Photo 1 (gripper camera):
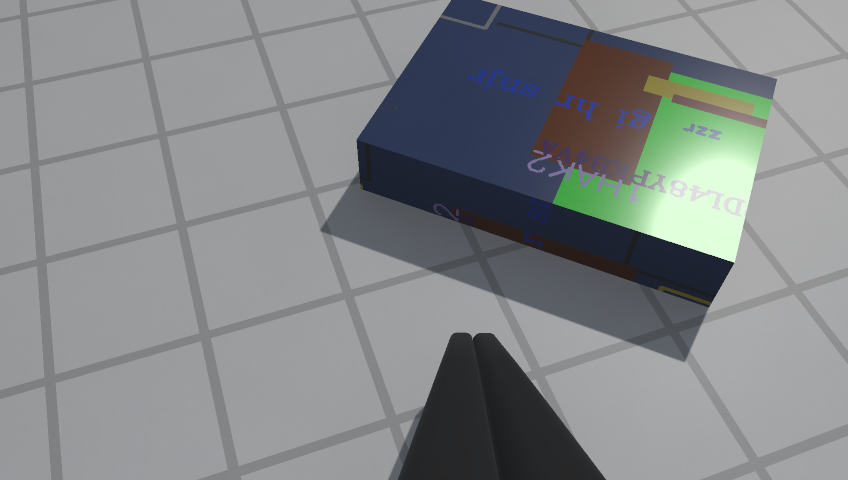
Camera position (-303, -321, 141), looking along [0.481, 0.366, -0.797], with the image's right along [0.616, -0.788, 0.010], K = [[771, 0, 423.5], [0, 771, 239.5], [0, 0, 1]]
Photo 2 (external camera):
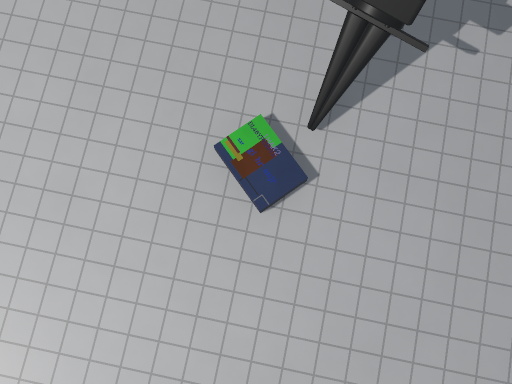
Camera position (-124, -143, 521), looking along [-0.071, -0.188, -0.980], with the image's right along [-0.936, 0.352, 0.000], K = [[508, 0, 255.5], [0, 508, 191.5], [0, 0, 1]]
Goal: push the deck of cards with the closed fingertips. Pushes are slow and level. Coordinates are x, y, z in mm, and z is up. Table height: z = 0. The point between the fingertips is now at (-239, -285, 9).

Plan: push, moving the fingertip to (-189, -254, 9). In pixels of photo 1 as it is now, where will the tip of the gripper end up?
(490, 135)

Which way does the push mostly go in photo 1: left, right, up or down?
up

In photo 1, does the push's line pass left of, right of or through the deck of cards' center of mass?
Left of it

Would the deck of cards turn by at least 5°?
Yes

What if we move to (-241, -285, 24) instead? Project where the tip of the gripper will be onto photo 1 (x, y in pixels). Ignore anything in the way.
(467, 319)
